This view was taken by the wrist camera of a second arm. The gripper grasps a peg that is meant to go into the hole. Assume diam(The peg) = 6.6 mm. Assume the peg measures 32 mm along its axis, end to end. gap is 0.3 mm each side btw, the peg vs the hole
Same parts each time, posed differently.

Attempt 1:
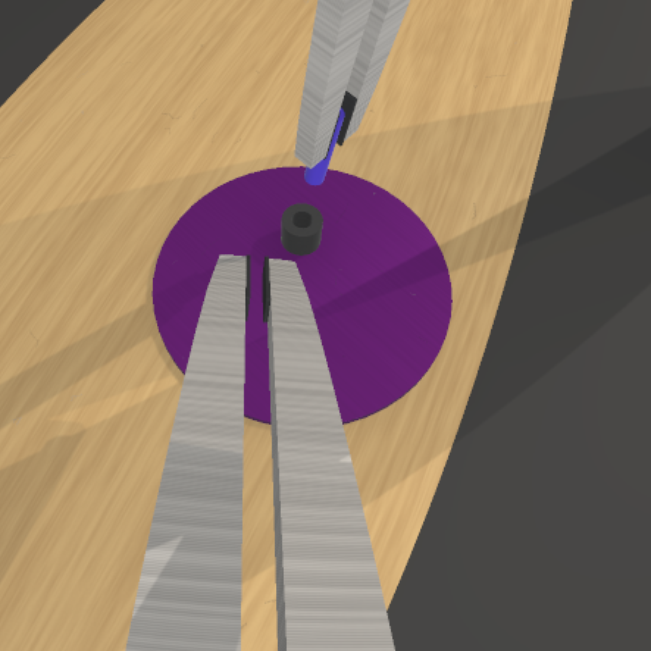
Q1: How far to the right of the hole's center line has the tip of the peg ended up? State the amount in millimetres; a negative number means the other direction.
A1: +3
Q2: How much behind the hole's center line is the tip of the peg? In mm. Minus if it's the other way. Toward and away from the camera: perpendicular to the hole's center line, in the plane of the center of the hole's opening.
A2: +3
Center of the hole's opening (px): (302, 219)
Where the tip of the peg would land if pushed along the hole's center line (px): (310, 214)
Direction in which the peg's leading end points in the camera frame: [-0.09, 0.45, 0.89]

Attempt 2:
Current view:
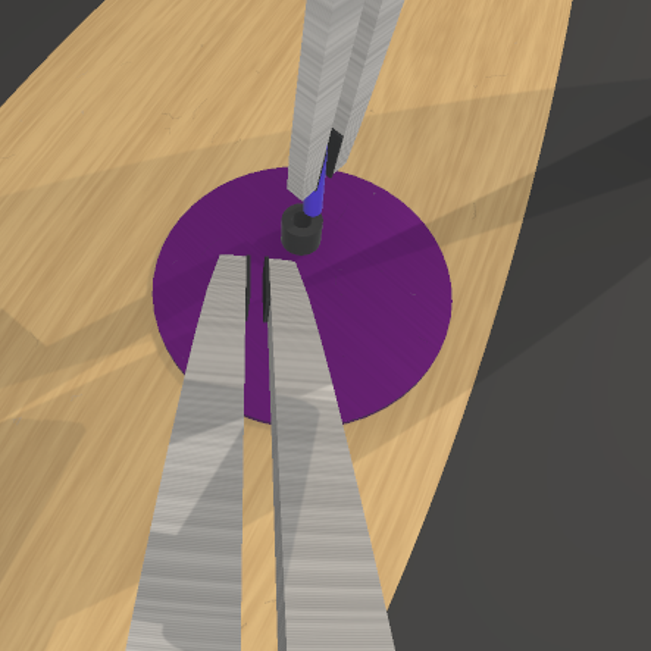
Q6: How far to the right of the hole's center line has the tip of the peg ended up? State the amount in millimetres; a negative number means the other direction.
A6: +3
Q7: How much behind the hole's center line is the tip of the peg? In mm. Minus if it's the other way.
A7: +5
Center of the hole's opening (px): (302, 219)
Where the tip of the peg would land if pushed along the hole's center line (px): (312, 209)
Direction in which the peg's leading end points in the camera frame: [0.03, 0.53, 0.85]

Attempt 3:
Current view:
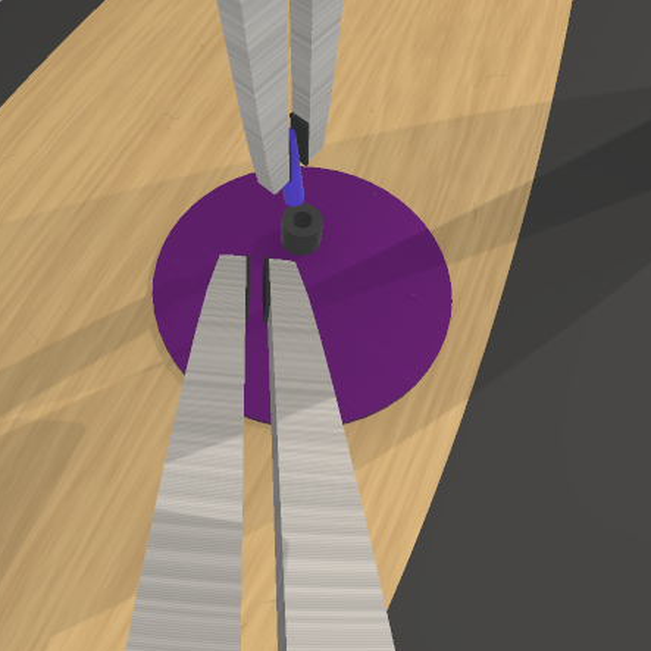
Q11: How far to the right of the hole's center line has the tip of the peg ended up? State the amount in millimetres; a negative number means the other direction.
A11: -3
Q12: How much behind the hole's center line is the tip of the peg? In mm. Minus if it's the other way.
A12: -2
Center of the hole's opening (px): (302, 219)
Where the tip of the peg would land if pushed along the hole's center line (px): (292, 223)
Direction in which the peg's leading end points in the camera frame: [0.14, 0.47, 0.87]

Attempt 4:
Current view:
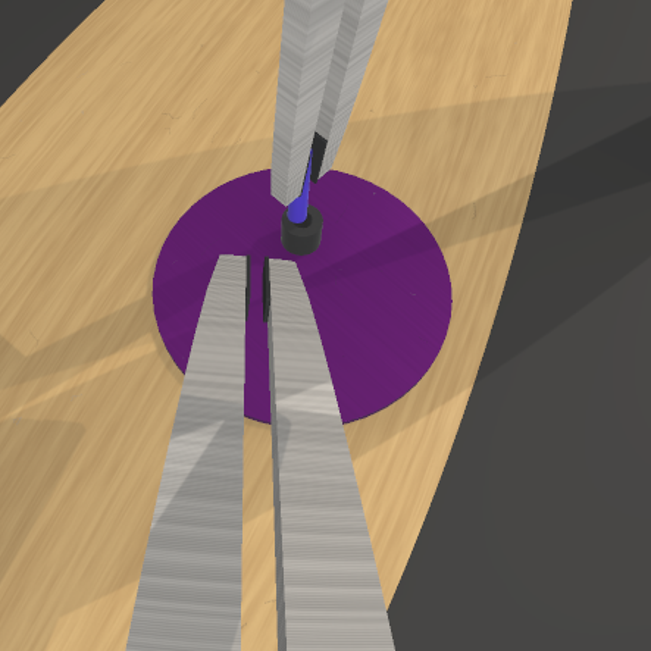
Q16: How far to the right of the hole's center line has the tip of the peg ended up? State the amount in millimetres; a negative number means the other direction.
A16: -2
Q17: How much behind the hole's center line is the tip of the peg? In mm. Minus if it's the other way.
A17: 0
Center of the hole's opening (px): (302, 219)
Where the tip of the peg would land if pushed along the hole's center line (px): (296, 219)
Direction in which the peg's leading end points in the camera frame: [0.01, 0.54, 0.84]
